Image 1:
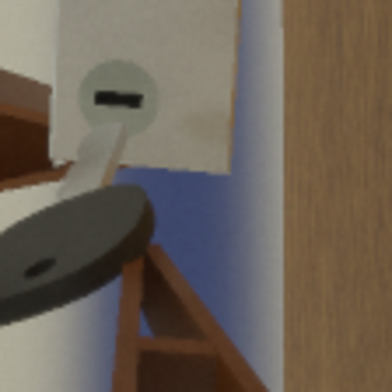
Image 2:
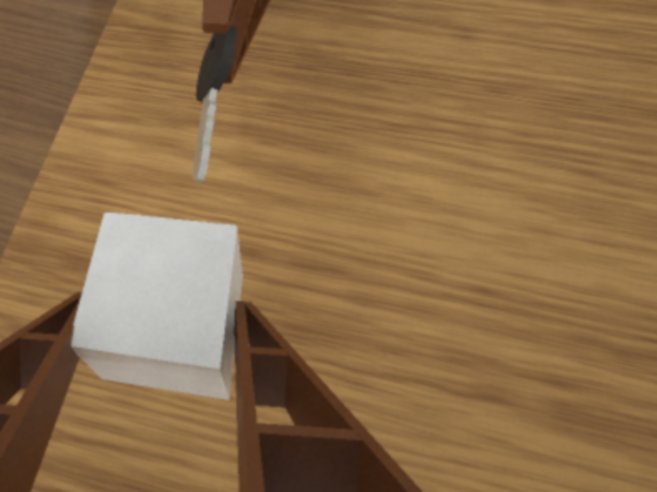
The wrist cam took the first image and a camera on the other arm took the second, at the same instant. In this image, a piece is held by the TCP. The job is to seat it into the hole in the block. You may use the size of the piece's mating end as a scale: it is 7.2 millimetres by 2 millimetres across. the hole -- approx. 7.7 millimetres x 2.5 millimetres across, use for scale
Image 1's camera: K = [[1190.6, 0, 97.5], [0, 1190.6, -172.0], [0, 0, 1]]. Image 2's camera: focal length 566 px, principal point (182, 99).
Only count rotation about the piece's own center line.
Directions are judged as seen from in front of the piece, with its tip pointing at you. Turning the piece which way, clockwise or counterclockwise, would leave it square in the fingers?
Counterclockwise
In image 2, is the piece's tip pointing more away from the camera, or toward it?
Toward
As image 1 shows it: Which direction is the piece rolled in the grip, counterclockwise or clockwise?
Counterclockwise
